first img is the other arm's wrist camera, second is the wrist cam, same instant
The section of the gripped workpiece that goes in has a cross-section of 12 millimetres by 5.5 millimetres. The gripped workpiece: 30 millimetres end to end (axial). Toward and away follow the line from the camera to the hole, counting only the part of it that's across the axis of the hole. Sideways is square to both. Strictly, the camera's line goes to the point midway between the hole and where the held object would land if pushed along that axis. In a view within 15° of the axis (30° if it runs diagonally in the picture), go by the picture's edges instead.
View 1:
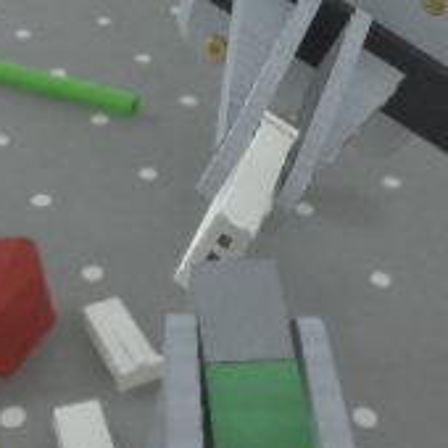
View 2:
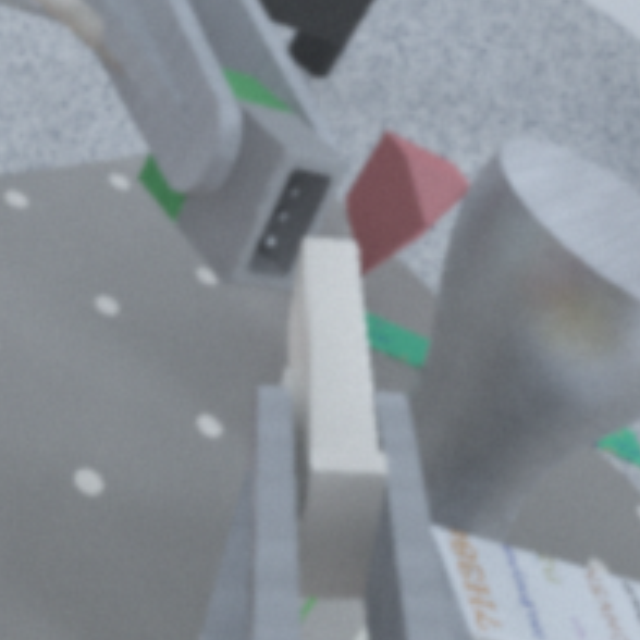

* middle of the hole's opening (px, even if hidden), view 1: (224, 305)
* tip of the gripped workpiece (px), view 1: (213, 258)
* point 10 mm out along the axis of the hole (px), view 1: (214, 237)
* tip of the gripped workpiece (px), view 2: (321, 285)
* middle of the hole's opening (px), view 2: (289, 223)
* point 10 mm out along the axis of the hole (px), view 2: (337, 273)
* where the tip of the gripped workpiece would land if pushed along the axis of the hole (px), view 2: (281, 242)
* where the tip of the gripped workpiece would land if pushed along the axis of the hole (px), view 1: (221, 318)
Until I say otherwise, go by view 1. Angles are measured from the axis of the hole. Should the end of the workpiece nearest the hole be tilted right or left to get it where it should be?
right
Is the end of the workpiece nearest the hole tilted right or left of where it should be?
left
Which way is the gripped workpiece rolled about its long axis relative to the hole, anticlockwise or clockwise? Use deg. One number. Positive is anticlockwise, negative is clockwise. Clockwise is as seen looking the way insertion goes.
22
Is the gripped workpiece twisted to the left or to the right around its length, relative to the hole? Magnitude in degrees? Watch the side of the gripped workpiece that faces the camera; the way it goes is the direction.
right, 22°
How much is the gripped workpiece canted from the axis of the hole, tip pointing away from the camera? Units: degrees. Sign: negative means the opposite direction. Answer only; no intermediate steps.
-21
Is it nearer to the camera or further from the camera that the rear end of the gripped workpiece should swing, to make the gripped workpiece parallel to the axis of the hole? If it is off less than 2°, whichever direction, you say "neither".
nearer
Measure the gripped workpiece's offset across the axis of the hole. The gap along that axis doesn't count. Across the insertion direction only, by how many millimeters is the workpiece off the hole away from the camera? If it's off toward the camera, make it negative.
+2.2 mm
